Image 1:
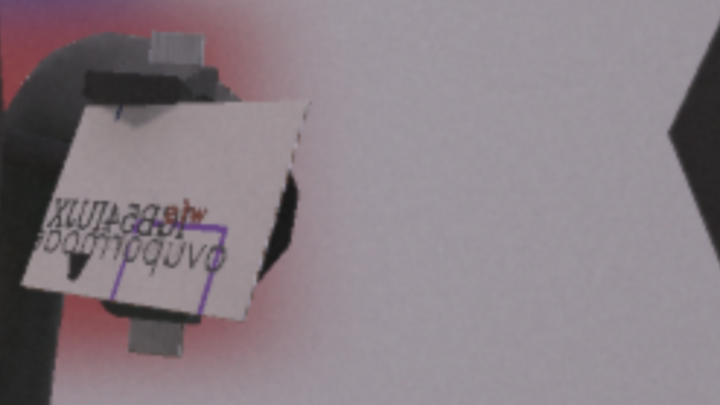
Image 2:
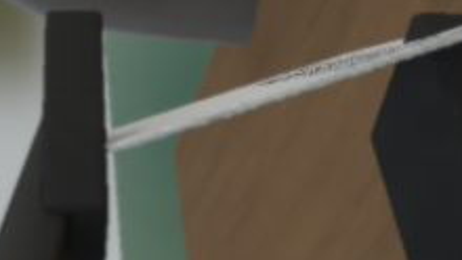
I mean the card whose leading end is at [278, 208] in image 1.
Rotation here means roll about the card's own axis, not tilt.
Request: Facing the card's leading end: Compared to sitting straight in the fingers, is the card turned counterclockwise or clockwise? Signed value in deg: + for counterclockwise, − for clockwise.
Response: -18.4
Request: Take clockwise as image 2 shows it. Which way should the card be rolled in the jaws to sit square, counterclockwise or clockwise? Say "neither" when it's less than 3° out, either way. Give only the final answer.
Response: clockwise
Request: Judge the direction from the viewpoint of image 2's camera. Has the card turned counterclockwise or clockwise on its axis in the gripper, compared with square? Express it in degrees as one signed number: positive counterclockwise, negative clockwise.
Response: +18.4
